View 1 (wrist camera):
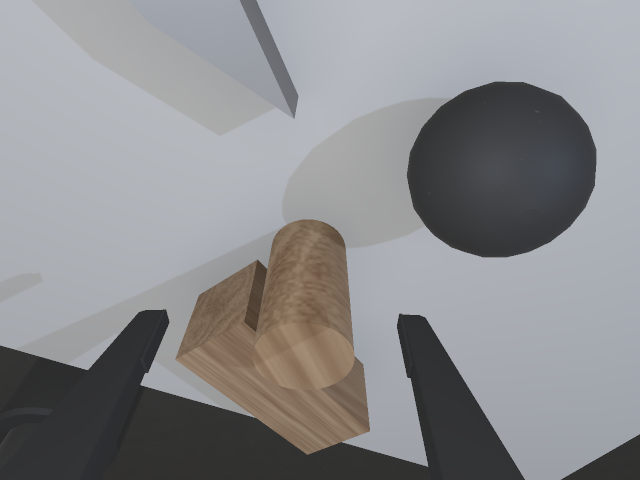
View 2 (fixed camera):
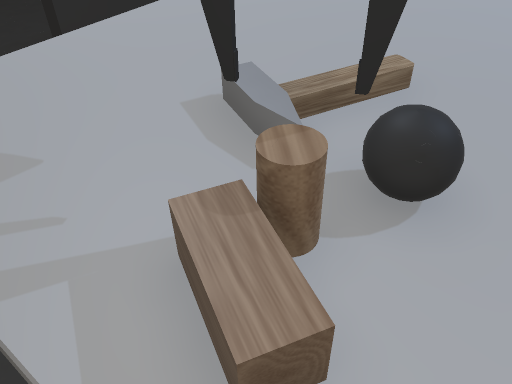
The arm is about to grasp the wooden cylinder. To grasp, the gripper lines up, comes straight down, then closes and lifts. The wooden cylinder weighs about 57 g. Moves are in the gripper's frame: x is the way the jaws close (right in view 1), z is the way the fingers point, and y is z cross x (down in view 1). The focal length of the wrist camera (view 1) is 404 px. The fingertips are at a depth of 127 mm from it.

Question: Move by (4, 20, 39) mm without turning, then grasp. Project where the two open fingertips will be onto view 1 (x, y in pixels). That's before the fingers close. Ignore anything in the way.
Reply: (216, 282) and (386, 286)

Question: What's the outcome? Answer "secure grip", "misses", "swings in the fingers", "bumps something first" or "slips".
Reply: slips

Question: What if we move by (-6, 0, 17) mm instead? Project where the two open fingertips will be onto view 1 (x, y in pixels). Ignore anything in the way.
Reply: (166, 280) and (374, 284)

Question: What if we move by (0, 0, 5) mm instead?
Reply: (172, 304) and (395, 308)
